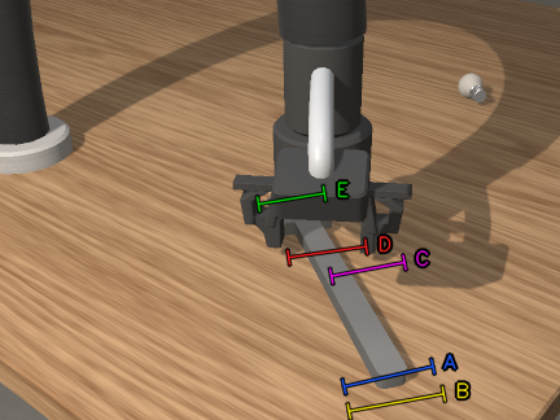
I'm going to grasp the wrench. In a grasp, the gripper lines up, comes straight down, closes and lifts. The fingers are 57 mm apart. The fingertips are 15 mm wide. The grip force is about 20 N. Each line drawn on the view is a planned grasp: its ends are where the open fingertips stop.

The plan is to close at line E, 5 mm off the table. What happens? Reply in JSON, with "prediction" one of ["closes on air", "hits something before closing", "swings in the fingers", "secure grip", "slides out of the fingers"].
{"prediction": "swings in the fingers"}
